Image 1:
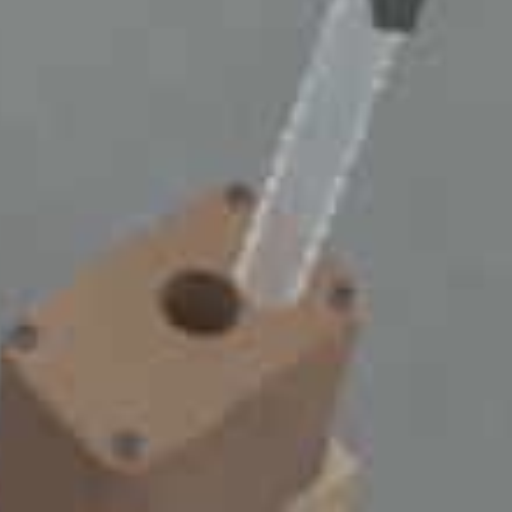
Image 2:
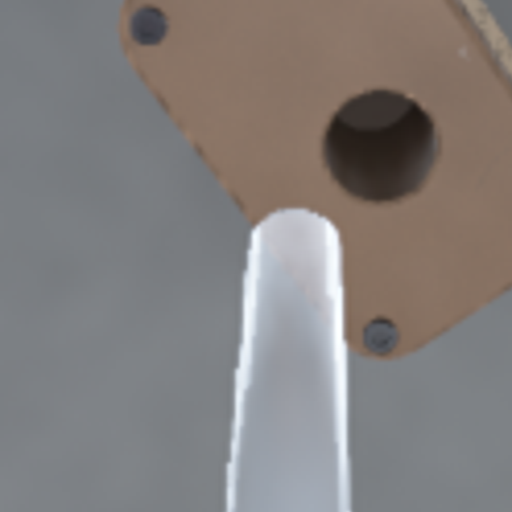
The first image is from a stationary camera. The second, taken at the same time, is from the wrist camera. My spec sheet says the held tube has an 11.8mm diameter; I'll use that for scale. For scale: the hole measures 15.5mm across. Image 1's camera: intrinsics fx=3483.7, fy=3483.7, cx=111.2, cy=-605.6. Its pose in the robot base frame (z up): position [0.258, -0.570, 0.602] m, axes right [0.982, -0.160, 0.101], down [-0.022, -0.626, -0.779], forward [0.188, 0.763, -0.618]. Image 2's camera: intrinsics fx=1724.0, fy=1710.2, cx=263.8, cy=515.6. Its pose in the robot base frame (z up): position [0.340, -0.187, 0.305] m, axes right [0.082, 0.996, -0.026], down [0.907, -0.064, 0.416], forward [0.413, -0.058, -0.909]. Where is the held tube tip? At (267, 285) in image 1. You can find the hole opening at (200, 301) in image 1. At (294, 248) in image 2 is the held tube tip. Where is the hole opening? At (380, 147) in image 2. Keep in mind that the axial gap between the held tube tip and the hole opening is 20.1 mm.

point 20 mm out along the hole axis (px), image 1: (213, 233)
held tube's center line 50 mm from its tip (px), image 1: (334, 105)
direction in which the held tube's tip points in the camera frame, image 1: [-0.20, 0.77, 0.60]
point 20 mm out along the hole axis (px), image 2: (386, 182)
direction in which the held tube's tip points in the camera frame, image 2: [0.02, -0.51, 0.86]
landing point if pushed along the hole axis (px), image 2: (296, 209)
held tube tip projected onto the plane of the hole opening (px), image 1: (253, 352)
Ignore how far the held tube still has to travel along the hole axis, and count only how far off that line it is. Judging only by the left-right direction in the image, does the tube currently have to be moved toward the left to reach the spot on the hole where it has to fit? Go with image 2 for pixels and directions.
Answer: No
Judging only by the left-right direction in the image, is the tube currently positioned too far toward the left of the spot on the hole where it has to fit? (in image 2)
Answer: Yes
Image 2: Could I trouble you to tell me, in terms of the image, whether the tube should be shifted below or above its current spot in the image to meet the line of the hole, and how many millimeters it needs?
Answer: Above, 9 mm
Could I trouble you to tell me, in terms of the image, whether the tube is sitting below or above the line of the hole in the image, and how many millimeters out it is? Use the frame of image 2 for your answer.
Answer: Below, 9 mm
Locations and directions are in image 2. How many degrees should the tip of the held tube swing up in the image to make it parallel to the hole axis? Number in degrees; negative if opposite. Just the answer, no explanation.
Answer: -6
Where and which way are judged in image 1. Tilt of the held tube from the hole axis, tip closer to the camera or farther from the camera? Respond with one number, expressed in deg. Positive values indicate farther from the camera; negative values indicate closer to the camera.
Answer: -2
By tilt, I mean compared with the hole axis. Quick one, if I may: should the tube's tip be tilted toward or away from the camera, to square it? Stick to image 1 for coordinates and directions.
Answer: Away
